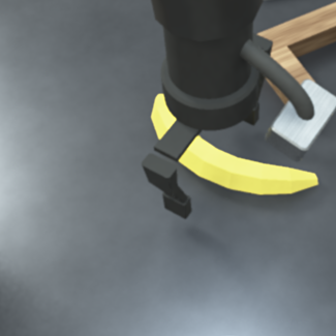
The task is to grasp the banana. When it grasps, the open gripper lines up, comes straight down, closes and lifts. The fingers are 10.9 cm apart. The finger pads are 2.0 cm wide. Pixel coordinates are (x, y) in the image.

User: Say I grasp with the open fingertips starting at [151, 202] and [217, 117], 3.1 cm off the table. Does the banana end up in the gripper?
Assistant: No.
